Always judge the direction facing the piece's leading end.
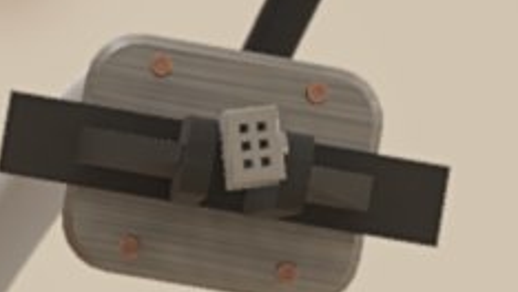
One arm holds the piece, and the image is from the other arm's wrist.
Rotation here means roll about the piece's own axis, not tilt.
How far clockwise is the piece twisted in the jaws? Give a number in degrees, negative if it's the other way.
-17

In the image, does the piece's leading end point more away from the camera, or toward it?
toward

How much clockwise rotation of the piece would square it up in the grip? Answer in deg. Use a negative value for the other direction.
+17
